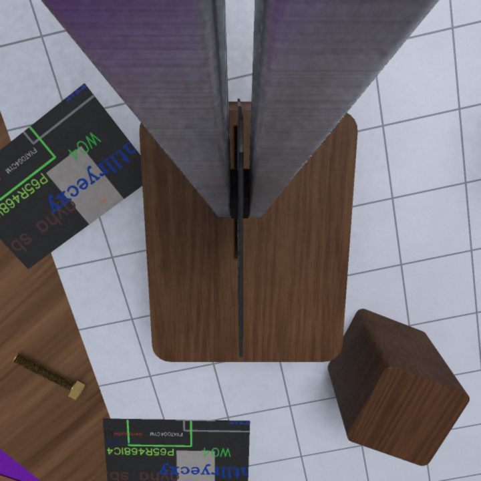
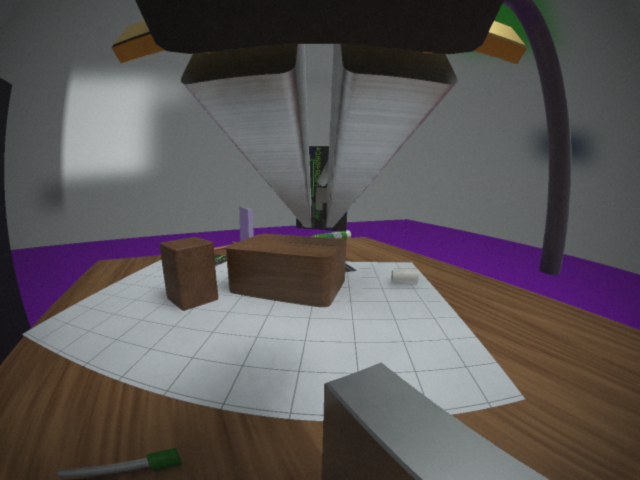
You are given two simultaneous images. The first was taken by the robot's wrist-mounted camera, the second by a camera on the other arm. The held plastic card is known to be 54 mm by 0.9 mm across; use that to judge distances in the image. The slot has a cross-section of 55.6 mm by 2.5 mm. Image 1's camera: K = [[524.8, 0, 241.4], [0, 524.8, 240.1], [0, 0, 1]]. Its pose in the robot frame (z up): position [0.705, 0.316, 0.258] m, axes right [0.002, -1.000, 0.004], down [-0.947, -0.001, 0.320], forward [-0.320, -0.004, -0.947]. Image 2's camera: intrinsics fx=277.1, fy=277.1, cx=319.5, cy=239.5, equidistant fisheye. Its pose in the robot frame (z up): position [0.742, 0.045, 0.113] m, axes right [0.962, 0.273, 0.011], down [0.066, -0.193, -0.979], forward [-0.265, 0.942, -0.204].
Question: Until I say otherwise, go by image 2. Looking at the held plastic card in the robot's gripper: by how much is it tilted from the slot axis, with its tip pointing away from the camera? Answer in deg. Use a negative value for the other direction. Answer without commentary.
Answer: 1

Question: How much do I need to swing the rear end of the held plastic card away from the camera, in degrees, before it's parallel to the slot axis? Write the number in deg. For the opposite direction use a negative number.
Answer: 1

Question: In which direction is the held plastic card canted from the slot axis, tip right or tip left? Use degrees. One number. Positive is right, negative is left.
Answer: -1

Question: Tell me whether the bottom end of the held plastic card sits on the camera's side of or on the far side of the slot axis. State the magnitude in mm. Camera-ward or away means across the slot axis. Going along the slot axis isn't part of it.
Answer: Camera's side, 4.1 mm

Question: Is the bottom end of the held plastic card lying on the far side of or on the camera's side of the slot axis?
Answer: Camera's side
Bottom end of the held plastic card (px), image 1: (238, 173)
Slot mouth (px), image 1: (237, 195)
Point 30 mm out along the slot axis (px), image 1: (237, 216)
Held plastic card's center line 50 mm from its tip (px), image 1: (239, 206)
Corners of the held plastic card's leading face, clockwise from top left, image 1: (237, 102), (239, 102), (239, 239), (237, 239)
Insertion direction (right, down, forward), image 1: [0.00, -0.32, 0.95]
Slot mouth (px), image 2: (309, 243)
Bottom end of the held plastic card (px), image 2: (320, 229)
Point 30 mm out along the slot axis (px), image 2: (309, 215)
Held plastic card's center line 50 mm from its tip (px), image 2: (321, 181)
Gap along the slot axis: 15.9 mm
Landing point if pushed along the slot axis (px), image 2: (320, 244)
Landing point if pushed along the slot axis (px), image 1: (238, 165)
